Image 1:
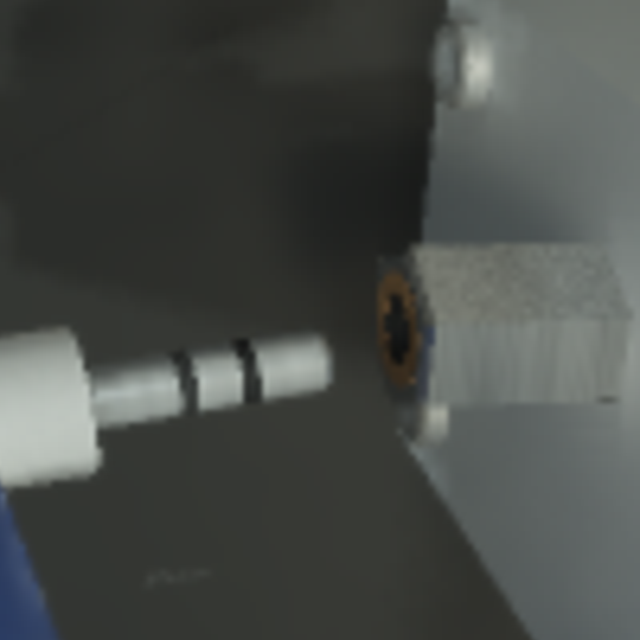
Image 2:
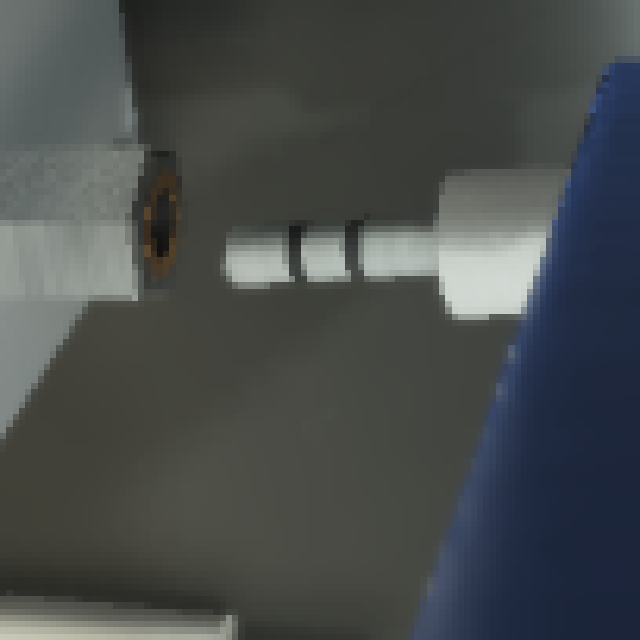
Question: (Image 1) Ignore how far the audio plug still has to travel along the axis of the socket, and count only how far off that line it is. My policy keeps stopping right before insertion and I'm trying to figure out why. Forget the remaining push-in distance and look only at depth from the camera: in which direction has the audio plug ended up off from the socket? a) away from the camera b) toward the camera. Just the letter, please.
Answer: b
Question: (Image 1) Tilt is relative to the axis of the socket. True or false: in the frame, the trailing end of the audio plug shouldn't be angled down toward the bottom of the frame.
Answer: True
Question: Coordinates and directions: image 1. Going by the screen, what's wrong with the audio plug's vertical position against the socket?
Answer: It's low
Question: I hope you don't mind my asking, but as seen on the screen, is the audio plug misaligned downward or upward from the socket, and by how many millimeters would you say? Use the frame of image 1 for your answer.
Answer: Downward, 2 mm
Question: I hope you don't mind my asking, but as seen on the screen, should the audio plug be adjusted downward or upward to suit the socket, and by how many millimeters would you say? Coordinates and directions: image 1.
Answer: Upward, 2 mm
